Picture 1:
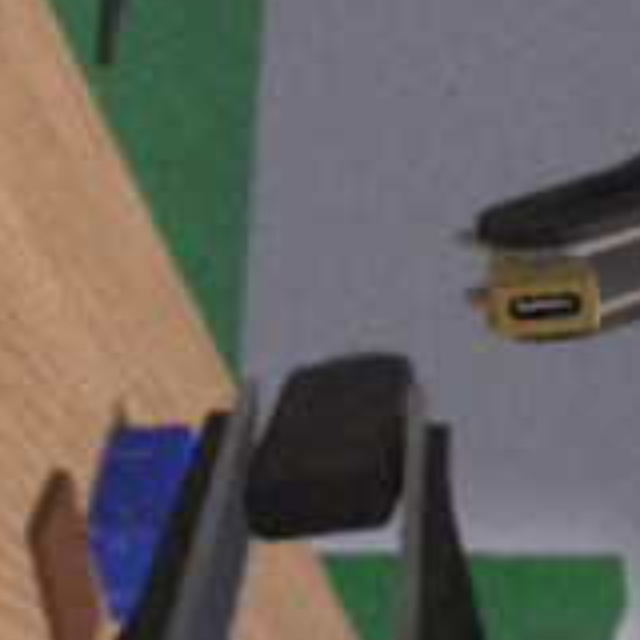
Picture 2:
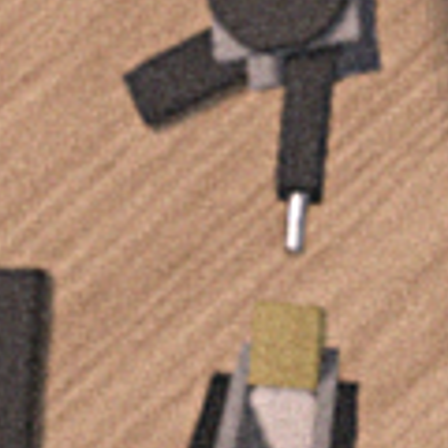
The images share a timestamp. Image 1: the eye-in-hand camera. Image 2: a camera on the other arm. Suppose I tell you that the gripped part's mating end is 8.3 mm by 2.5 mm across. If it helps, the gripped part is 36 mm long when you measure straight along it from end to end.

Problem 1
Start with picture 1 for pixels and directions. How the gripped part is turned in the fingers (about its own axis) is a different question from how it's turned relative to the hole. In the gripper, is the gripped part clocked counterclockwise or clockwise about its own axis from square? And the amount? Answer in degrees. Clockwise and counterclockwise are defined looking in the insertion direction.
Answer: counterclockwise, 12.9 deg
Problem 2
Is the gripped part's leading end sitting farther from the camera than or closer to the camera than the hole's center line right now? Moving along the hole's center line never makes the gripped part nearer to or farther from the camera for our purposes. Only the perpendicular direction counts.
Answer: farther
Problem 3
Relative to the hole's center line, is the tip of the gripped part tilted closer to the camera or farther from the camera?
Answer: farther
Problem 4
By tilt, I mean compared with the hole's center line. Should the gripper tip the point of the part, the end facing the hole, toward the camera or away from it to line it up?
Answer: Toward the camera
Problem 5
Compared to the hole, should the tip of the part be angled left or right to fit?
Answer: Left.
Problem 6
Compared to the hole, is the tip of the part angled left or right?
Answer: Right.
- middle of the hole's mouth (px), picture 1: [545, 306]
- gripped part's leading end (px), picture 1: [357, 362]
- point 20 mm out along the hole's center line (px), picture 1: [560, 371]
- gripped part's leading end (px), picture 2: [293, 252]
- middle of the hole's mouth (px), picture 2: [292, 304]
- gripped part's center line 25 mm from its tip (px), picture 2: [312, 58]
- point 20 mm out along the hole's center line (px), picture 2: [304, 114]
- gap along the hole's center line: 6.9 mm
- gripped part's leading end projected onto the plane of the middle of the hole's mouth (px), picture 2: [289, 309]
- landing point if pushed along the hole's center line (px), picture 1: [361, 340]
